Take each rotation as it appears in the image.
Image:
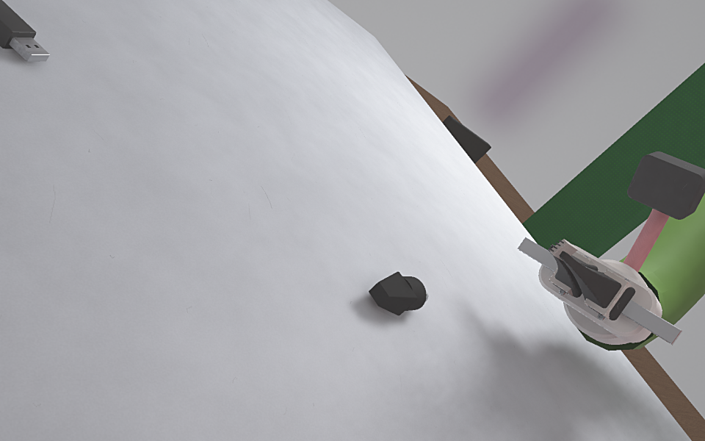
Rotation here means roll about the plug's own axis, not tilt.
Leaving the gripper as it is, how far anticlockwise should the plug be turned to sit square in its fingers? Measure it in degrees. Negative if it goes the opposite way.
19
